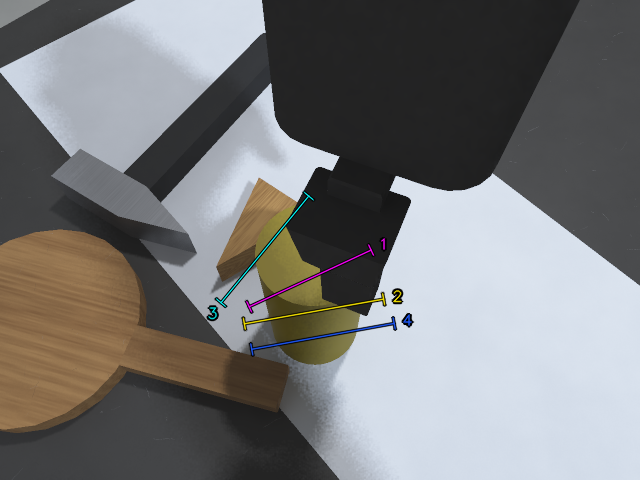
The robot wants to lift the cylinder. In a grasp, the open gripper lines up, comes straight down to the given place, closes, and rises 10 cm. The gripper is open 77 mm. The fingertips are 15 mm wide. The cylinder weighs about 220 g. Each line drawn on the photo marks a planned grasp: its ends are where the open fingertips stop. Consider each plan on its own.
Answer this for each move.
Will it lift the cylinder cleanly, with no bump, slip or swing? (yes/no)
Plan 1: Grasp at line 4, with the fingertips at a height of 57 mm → no
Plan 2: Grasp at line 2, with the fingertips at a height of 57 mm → yes
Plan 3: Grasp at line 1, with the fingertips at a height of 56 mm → yes
